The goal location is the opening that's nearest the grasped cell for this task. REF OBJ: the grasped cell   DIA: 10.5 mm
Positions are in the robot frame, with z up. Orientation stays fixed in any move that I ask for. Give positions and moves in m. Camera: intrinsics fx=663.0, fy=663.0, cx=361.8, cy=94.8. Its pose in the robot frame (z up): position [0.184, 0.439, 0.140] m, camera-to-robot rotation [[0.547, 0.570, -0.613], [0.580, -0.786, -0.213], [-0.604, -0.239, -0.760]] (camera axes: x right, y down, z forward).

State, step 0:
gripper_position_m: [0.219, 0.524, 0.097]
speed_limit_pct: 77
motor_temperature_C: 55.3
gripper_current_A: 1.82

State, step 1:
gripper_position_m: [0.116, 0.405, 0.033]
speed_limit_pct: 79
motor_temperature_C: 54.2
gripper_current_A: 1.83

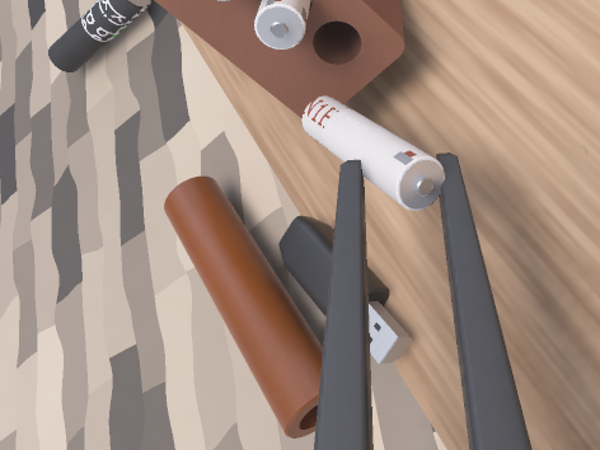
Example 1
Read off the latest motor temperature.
54.2 C
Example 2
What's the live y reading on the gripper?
0.405 m
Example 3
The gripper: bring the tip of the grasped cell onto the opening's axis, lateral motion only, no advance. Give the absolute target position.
[0.115, 0.420, 0.040]
